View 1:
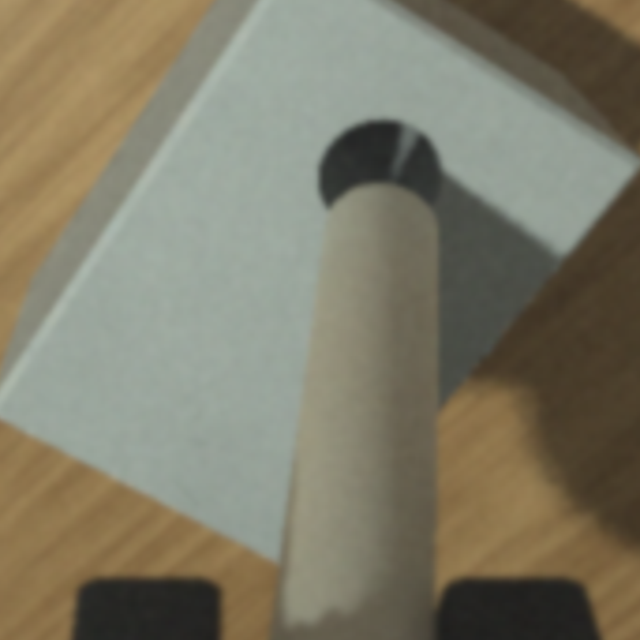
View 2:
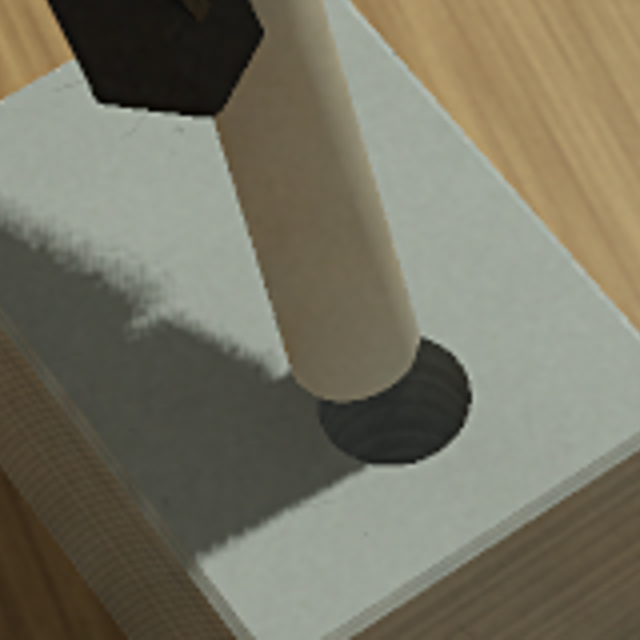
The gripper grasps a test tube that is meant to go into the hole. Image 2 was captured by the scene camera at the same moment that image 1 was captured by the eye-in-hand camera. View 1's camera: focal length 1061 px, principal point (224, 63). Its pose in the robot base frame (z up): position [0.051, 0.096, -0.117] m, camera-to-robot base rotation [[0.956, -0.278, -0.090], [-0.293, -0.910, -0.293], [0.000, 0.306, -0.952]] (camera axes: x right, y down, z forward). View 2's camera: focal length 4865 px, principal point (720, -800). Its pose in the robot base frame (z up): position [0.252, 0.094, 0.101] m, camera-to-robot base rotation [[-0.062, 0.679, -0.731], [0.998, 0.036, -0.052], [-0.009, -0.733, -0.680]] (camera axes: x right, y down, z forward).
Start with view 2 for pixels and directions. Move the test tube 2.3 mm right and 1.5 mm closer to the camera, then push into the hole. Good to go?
Not yet. Tilt the test tube's back end 9 degrees right and 16 degrees closer to the camera, pivoting on its tip. Then make that move, and slide it straight in.
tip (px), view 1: (382, 222)
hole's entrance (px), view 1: (380, 177)
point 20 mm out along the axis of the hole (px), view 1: (419, 291)
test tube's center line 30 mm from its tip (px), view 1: (359, 534)
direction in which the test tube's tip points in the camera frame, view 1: [0.17, -0.54, 0.82]
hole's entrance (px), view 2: (394, 399)
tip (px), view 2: (358, 359)
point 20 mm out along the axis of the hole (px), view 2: (378, 238)
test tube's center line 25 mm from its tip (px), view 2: (276, 89)
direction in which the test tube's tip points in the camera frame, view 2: [0.19, 0.87, 0.46]
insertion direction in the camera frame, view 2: [0.01, 0.73, 0.68]
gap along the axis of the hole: 3.4 mm
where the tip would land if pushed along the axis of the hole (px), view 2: (360, 386)
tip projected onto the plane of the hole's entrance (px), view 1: (376, 205)

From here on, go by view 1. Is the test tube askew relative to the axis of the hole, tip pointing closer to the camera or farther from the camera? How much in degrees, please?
closer, 11 degrees

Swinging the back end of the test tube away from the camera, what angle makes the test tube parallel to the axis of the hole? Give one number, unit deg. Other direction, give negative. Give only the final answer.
-11
